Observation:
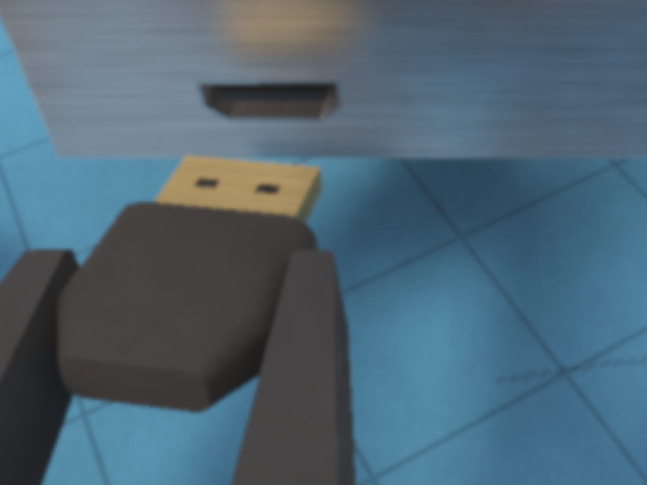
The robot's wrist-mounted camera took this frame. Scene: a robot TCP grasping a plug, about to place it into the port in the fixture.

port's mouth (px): [271, 101]
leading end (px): [256, 177]
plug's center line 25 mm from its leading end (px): [146, 364]
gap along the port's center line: 10.0 mm
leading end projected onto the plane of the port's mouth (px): [275, 111]

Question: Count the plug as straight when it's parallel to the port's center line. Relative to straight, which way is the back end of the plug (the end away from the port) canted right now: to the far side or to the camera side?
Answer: Camera side

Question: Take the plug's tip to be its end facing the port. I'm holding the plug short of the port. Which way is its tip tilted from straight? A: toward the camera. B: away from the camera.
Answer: B

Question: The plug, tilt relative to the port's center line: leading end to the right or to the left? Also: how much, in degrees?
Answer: right, 10°

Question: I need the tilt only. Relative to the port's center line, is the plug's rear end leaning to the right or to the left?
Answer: left

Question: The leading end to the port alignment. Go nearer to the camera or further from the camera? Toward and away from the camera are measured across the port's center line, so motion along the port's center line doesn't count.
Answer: nearer

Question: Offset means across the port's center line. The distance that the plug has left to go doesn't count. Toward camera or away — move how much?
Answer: 1.3 mm toward the camera.

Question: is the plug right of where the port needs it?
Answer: yes
